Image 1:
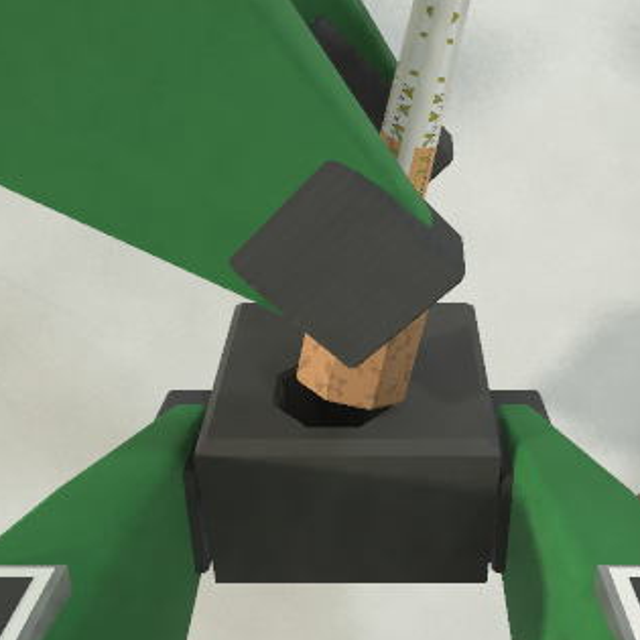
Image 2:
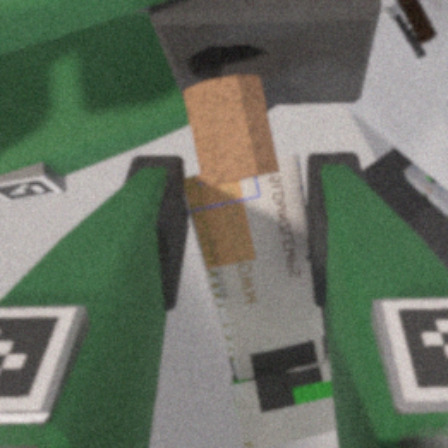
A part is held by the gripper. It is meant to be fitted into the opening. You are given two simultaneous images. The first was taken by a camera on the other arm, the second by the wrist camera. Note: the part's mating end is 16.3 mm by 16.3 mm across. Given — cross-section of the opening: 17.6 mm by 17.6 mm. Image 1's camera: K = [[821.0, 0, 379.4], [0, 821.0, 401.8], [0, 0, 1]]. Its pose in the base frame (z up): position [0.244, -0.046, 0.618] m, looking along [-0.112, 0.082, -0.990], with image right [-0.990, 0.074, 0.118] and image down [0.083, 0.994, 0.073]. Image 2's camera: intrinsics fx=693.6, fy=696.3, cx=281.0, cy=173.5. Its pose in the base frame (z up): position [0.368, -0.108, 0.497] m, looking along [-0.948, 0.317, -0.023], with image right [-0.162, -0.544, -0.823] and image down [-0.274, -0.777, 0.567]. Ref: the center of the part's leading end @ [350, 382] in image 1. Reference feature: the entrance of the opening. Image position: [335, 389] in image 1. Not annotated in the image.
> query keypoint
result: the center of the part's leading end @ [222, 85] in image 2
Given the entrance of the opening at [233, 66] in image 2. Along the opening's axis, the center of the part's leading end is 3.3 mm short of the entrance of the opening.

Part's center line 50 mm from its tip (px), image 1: [434, 32]
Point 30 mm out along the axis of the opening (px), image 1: [328, 209]
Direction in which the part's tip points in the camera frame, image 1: [-0.23, 0.88, 0.43]
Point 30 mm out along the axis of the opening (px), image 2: [234, 203]
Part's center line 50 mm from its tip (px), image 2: [270, 316]
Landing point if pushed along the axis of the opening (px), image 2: [222, 71]
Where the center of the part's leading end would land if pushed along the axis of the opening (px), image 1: [351, 399]
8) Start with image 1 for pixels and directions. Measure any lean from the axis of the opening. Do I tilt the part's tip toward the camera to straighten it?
No.
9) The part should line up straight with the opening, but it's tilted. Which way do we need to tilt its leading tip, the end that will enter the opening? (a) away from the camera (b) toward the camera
a
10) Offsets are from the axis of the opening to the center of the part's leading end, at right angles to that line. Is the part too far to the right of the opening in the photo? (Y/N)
Y
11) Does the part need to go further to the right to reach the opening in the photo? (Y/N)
N
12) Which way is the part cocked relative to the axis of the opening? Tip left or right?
Left
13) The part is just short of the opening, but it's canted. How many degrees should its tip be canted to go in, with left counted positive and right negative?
-14°
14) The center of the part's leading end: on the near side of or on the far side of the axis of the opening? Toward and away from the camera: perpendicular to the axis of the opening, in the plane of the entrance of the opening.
Near side
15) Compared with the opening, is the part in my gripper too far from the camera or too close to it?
It's too close to the camera.
